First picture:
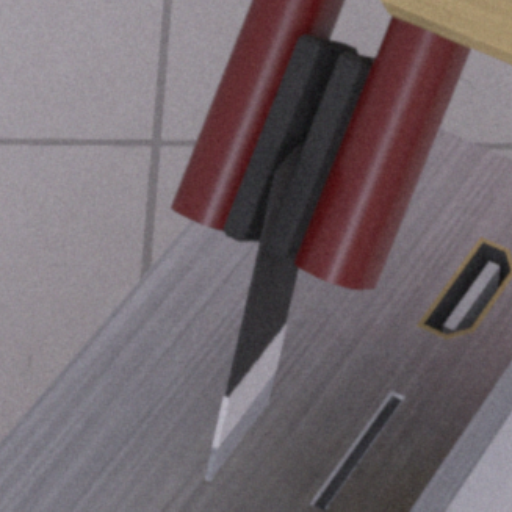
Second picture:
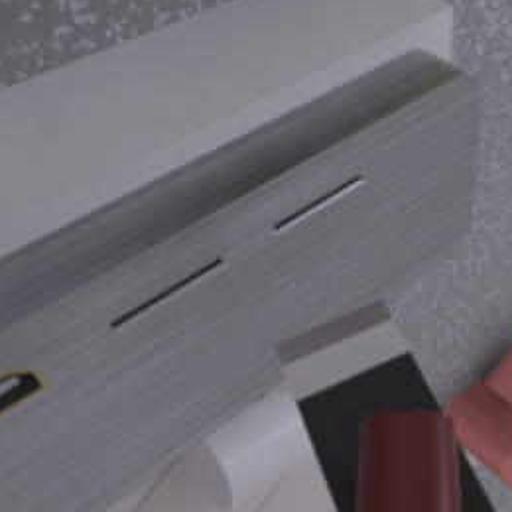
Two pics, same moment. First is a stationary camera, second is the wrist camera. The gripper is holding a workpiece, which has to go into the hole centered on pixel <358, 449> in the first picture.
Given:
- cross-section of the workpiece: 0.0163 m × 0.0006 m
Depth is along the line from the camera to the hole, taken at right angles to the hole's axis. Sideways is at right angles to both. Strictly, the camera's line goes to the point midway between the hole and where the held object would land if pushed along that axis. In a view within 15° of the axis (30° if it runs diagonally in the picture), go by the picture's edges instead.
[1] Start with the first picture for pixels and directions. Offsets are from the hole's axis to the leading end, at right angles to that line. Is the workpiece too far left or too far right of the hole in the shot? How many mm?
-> Left, 13 mm
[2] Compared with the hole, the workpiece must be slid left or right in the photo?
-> Right
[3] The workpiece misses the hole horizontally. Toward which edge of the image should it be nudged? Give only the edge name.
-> right
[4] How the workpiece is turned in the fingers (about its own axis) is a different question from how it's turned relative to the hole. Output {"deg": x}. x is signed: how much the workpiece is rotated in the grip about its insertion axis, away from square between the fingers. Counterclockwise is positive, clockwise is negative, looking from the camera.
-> {"deg": 9}
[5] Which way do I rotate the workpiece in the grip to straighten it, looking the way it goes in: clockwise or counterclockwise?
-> clockwise
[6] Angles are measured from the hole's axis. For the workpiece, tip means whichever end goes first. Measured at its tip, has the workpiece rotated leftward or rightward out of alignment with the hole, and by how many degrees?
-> Leftward, 11°
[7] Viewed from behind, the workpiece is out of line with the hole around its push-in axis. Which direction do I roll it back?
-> Clockwise
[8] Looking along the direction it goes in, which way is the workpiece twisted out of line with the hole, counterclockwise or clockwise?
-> It's twisted 9° counterclockwise out of line.
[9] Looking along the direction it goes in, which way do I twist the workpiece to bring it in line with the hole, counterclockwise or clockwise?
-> Twist it 9° clockwise.
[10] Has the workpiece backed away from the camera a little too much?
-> No
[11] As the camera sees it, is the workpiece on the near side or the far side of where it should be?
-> the near side
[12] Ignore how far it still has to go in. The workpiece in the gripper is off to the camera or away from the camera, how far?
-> To the camera, 9 mm.
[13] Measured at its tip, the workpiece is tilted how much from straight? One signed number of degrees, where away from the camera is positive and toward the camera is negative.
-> -19°
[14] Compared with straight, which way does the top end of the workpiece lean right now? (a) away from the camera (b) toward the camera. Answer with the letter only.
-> a
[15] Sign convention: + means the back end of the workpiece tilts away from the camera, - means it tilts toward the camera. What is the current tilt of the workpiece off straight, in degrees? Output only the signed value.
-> +19
